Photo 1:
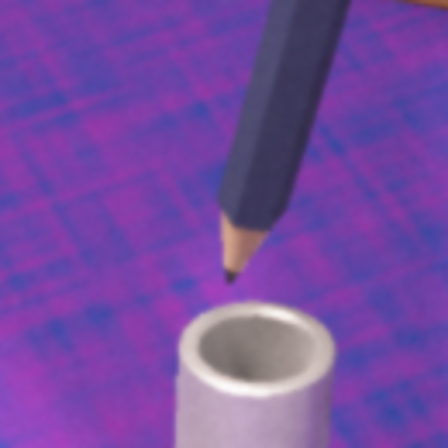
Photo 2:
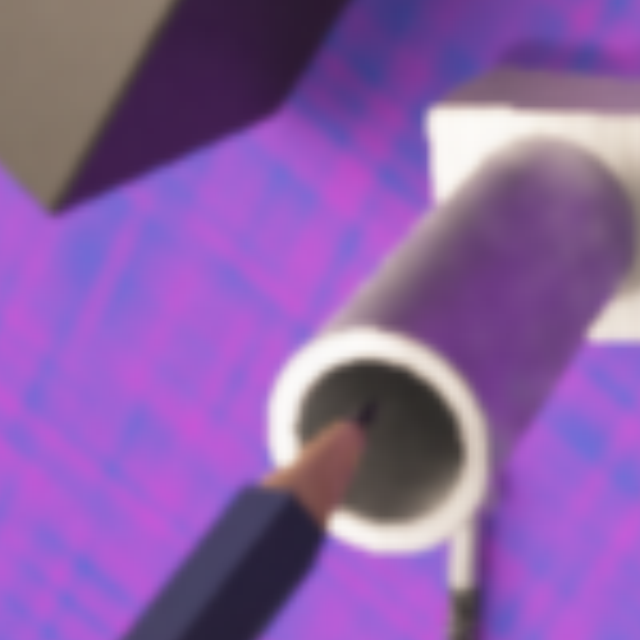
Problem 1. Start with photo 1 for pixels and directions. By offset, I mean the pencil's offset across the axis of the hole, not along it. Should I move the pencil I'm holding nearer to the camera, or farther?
I should move it nearer.

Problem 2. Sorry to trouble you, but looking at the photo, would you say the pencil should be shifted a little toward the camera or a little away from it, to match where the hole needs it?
toward

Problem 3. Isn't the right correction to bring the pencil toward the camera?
Yes

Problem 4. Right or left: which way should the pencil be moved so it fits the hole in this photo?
right

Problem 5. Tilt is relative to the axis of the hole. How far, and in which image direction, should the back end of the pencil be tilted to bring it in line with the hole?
7.7° to the left

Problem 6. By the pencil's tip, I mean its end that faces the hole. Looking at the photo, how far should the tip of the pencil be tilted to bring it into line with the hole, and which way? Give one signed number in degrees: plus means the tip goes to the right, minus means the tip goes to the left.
7.7°

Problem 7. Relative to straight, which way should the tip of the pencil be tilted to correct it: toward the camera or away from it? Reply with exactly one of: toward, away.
toward

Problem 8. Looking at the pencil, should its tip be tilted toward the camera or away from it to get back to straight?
toward

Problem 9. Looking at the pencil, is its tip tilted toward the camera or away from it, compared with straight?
away
